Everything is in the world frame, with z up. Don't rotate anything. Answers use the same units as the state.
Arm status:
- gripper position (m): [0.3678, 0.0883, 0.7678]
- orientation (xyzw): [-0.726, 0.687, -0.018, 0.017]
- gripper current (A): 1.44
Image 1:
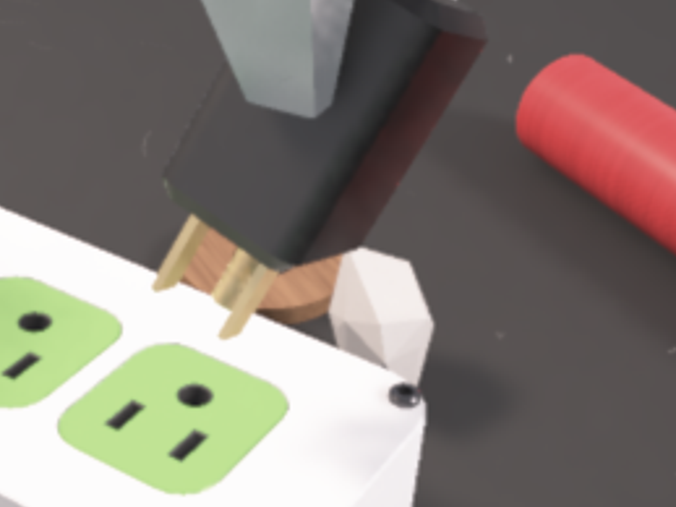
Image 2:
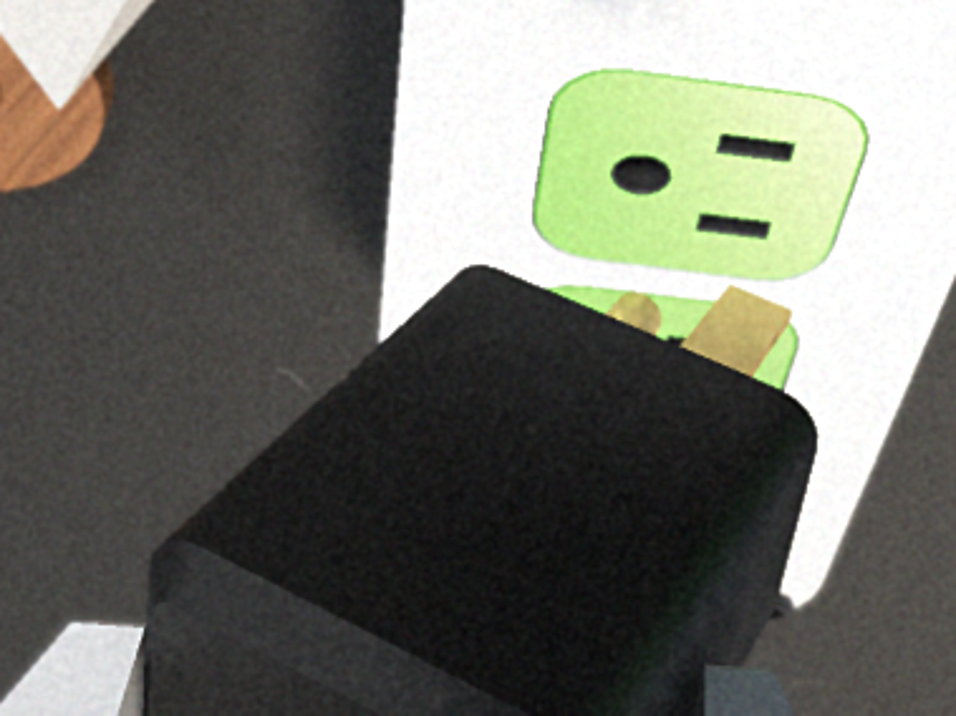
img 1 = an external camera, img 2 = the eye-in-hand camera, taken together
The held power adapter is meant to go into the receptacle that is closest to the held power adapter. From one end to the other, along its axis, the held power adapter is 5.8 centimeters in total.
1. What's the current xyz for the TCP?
[0.3678, 0.0883, 0.7678]
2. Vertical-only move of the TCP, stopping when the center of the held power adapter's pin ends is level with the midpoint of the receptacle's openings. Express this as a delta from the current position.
[0.0000, 0.0000, -0.0236]
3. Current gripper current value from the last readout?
1.44 A
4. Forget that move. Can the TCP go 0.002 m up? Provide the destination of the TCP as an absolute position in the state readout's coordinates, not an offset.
[0.3678, 0.0883, 0.7698]
